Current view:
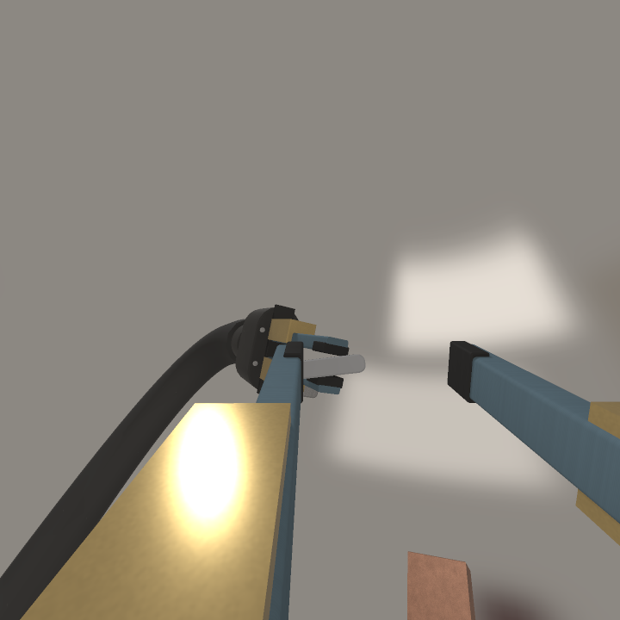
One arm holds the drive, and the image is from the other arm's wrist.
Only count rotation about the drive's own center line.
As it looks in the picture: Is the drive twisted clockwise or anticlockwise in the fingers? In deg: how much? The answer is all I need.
anticlockwise, 18 degrees

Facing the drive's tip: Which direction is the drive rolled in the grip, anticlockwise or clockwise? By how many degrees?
anticlockwise, 18 degrees

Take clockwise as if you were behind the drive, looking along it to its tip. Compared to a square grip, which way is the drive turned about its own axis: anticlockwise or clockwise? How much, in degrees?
clockwise, 18 degrees
